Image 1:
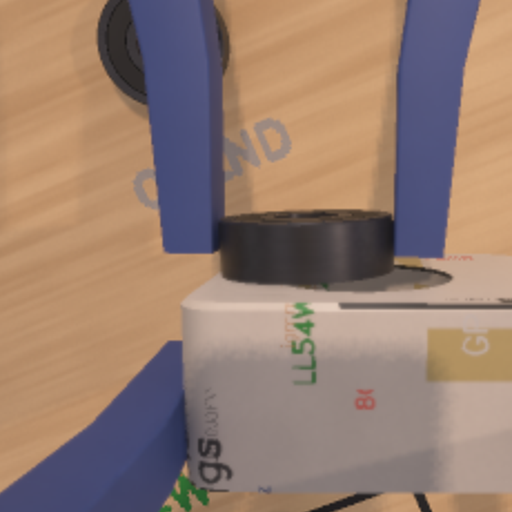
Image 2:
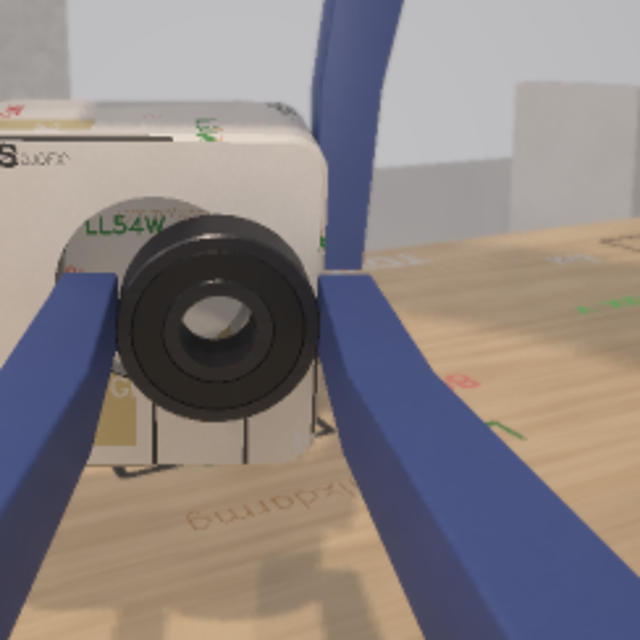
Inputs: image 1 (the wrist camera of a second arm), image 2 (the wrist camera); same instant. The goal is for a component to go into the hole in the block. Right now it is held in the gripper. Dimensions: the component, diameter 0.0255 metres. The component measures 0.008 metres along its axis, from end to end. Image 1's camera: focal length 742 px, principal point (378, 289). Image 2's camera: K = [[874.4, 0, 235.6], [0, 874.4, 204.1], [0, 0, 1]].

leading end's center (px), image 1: (308, 270)
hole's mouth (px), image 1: (362, 276)
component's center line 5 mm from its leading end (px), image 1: (307, 237)
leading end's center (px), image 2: (215, 305)
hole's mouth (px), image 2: (154, 292)
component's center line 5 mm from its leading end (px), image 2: (217, 321)
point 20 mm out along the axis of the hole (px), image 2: (144, 362)
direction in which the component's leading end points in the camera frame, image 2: [-0.06, -0.29, 0.95]
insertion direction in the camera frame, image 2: [-0.03, -0.29, 0.96]
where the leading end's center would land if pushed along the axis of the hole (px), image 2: (215, 304)
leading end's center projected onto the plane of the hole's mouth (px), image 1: (308, 274)
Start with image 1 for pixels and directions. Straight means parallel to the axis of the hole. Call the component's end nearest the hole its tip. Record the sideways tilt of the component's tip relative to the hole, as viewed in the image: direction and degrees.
Right, 2°
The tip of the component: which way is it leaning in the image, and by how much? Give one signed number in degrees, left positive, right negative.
-2°
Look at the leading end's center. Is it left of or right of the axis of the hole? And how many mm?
8.0 mm left
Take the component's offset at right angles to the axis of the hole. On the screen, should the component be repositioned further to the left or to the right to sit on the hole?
It should be repositioned further to the right.
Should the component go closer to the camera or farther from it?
Closer
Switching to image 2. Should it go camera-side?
Yes.
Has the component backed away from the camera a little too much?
Yes
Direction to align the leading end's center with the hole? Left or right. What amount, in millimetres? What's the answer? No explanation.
8.1 mm left
